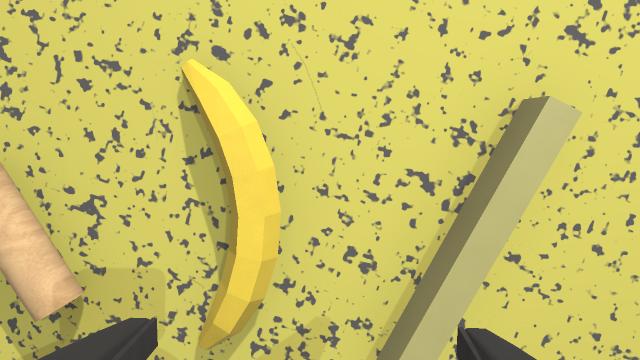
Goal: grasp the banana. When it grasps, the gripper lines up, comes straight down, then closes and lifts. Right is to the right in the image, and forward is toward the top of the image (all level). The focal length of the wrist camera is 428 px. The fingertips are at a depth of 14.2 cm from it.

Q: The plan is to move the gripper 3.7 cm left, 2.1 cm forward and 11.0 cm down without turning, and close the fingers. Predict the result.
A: It's held firmly, and lifts cleanly.

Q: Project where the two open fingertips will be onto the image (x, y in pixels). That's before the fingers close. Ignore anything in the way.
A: (173, 206) and (341, 209)

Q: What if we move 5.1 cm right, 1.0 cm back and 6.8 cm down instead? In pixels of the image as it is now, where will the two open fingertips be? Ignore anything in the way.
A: (318, 287) and (523, 292)

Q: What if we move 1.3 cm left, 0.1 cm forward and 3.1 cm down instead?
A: (157, 291) and (401, 298)
